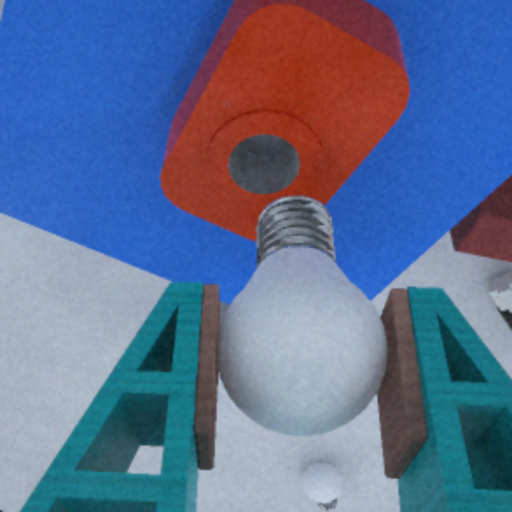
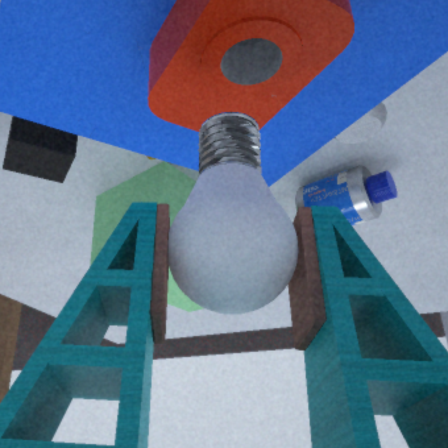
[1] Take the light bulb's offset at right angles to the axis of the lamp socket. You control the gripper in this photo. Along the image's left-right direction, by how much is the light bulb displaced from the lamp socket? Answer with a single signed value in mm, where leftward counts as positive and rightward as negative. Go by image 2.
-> +6.2 mm
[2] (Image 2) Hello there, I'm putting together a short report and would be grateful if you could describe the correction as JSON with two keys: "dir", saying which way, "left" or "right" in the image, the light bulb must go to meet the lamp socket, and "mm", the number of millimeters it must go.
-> {"dir": "right", "mm": 6.2}
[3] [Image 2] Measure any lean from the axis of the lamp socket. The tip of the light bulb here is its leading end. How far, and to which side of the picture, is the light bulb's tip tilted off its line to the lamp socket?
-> 1.6° to the right
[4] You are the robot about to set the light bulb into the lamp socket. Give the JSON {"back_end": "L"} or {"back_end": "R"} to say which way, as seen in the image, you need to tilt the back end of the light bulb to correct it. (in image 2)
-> {"back_end": "R"}
